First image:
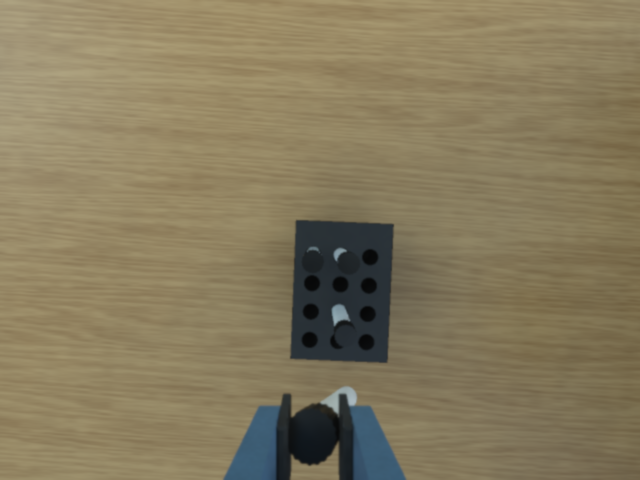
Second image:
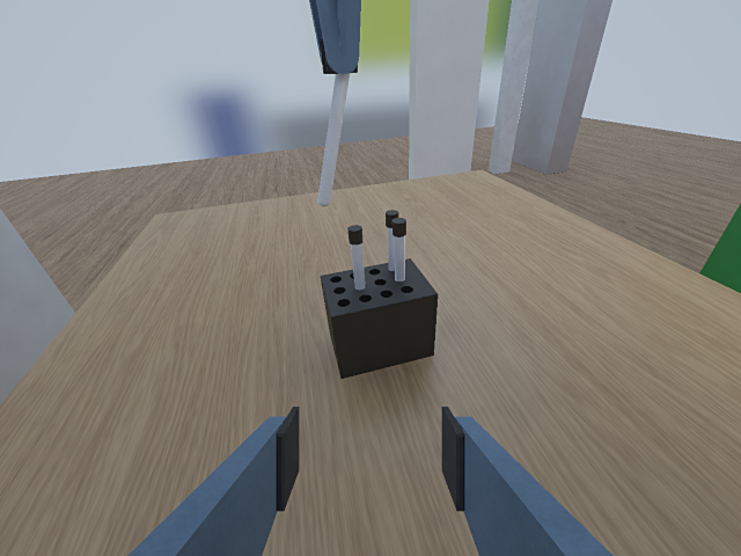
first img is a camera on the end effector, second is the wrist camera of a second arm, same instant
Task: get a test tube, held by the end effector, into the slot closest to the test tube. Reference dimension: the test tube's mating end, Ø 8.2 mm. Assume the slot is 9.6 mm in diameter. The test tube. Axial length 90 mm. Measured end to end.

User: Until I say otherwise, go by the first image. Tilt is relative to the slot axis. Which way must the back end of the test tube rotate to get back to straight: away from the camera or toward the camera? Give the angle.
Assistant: Away from the camera, 20°
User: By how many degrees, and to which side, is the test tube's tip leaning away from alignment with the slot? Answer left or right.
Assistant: 5 degrees, right
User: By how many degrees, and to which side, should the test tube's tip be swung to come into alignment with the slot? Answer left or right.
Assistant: 5 degrees, left
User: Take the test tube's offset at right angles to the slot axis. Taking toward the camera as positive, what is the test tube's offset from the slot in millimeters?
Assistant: -3.2 mm
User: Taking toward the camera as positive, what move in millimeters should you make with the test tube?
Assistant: 3.2 mm
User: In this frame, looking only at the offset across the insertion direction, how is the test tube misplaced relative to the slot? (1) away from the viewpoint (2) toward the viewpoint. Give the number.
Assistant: 1
